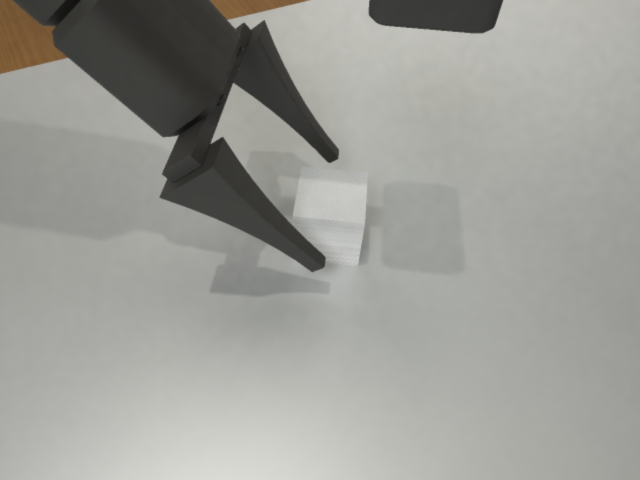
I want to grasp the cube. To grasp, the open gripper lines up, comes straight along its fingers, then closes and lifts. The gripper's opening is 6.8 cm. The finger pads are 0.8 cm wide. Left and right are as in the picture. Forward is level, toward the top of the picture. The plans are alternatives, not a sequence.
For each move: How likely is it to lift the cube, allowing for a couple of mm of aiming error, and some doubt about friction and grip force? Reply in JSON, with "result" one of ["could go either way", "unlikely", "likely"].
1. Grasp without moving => {"result": "likely"}
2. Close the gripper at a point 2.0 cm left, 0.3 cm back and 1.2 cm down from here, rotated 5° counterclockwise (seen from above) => {"result": "unlikely"}
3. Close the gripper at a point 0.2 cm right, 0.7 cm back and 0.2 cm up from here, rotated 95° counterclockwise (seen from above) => {"result": "likely"}
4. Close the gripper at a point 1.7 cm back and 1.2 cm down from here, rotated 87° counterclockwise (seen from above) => {"result": "likely"}
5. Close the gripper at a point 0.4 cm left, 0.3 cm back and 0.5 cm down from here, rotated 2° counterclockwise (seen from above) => {"result": "likely"}
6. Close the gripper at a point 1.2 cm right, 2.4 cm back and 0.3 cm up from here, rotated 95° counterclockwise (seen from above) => {"result": "unlikely"}
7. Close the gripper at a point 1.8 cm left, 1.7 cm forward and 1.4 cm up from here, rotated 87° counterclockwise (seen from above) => {"result": "unlikely"}
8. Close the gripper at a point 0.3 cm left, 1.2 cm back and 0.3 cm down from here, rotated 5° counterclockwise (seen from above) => {"result": "likely"}
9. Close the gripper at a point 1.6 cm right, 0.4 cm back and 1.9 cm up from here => {"result": "unlikely"}
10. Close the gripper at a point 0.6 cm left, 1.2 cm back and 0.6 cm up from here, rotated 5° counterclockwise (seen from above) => {"result": "likely"}
